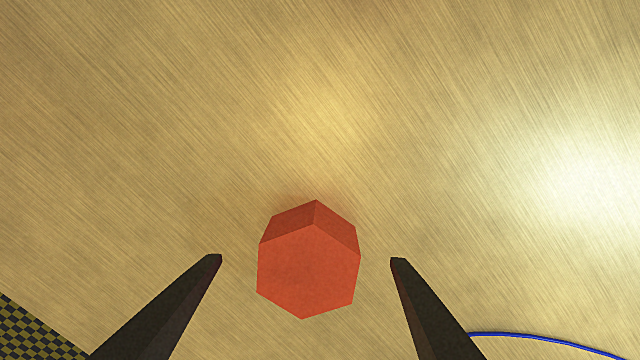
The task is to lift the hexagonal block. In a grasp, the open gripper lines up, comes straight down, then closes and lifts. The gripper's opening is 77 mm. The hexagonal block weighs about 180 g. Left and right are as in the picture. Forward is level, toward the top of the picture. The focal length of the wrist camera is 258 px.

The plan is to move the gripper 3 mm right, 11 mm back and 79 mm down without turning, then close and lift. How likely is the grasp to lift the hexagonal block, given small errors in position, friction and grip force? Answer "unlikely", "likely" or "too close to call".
unlikely

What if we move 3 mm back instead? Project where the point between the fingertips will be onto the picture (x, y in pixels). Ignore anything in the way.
(305, 264)

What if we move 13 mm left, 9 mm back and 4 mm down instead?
(279, 270)
